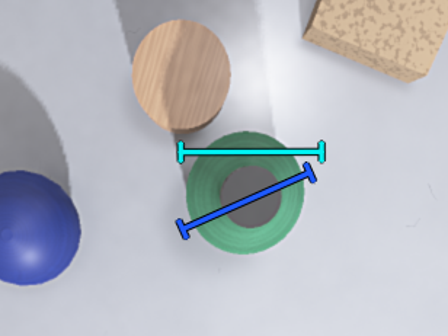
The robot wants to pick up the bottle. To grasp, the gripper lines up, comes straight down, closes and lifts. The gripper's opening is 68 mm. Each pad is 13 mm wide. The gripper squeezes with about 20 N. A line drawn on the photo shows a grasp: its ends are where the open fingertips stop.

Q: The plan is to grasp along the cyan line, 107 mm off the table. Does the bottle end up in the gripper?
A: No.
